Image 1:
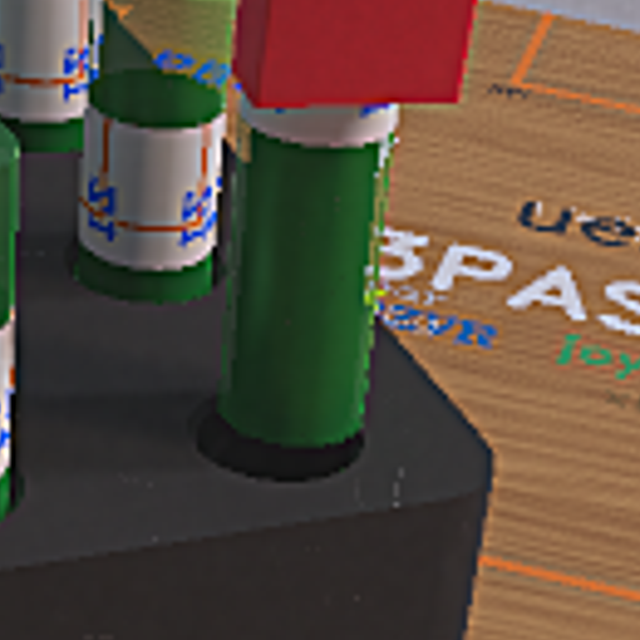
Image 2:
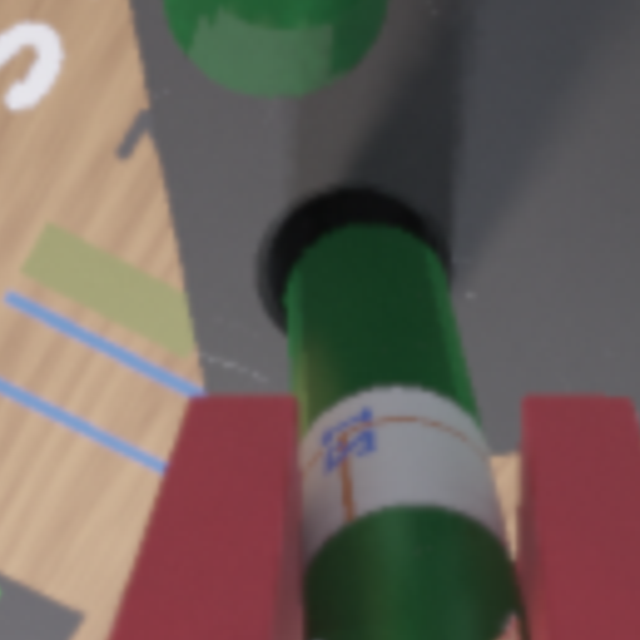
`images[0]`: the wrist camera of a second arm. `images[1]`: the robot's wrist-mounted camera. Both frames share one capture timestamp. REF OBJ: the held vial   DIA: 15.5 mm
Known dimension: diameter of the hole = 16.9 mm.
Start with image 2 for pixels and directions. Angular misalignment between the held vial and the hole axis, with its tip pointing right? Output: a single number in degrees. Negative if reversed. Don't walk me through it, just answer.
-3
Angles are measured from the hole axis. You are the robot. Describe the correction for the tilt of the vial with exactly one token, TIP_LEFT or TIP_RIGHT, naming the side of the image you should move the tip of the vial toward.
TIP_RIGHT
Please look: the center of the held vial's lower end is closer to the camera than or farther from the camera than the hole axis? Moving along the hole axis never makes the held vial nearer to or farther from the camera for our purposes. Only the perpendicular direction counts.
farther
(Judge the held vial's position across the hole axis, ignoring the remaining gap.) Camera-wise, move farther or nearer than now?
Nearer
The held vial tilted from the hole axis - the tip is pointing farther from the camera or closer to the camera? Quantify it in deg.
0°
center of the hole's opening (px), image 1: (275, 433)
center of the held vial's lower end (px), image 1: (289, 419)
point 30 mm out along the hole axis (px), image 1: (304, 173)
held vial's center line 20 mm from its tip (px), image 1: (305, 244)
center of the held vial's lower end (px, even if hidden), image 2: (367, 295)
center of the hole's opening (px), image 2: (353, 273)
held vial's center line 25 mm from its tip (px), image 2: (385, 421)
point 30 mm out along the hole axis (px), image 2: (352, 426)
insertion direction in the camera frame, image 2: [0.00, -0.52, 0.85]
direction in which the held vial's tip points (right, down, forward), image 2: [-0.06, -0.52, 0.85]
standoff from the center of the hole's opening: 0.9 mm
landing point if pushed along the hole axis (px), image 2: (366, 291)
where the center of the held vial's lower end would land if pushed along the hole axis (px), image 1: (289, 426)
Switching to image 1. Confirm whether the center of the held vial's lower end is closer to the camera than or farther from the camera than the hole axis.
farther
